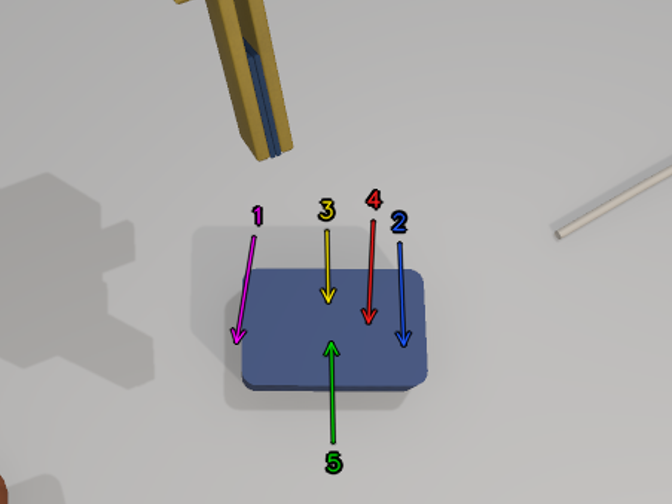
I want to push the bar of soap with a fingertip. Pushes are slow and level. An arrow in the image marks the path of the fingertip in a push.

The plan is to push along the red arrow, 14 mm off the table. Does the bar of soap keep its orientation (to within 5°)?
No.
